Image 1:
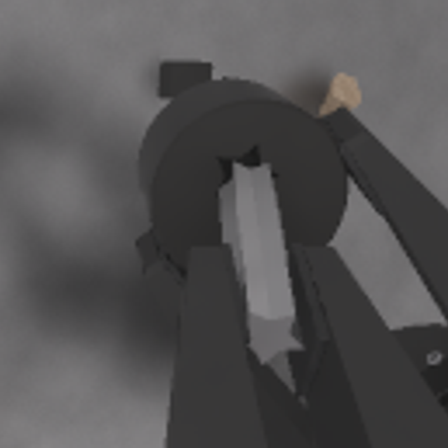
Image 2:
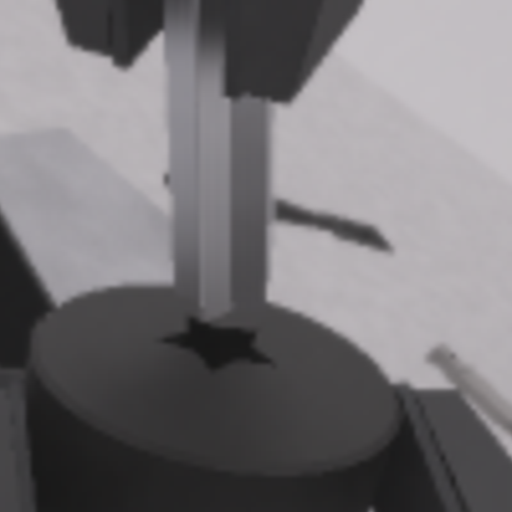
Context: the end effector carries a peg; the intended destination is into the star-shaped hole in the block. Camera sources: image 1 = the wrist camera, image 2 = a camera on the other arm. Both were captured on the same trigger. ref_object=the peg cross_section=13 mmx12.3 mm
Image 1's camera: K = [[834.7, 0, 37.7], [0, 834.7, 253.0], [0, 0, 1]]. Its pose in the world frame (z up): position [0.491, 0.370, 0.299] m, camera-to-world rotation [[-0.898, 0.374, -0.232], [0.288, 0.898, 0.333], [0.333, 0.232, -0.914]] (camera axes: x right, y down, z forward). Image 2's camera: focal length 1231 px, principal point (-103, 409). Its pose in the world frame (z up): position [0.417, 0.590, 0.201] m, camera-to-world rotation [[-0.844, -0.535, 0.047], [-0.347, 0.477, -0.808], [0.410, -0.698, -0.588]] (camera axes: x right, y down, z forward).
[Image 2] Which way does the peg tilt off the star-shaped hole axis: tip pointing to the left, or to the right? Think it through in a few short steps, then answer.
Tip at (225, 295)
30 mm back along its center line: (224, 85)
If it were straight, that would be at (281, 72)
The difference has a component of 51.5 px to the left
At about 8.6 px/mm, that's 51.5 / 8.6 = 6.0 mm
Its rear end leans asin(6.0 / 30) = 12° that way, so its tip points to the right
So: Right

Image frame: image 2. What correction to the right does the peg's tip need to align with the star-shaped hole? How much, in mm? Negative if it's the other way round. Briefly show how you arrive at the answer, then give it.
Tip at (225, 295), star-shaped hole at (218, 343)
Gap along the axis ≈ 7.0 mm
Pushed straight in, it lands at (214, 340)
Its miss has a component of 4.2 px to the left
Scale that way ≈ 7.56 px/mm
Offset = 4.2 / 7.56 = 0.6 mm
So: 0.6

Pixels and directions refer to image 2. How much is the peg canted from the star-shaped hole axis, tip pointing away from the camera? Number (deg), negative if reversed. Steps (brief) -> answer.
If it were straight, the peg would be seen about 65° from end-on
It's seen about 55° from end-on
Its rear end leans 65 - 55 = 10° nearer to the camera, so its tip points further from the camera
So: 10

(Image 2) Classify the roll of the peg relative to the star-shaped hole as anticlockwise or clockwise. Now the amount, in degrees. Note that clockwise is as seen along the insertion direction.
19 degrees clockwise
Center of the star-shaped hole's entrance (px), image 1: (244, 176)
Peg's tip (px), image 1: (248, 183)
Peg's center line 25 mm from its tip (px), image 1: (255, 241)
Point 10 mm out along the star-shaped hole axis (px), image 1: (253, 188)
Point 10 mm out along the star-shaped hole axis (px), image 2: (234, 277)
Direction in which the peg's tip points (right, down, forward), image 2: [0.17, 0.77, 0.62]
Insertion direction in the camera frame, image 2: [-0.08, 0.84, 0.53]
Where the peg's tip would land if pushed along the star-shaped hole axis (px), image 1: (241, 175)
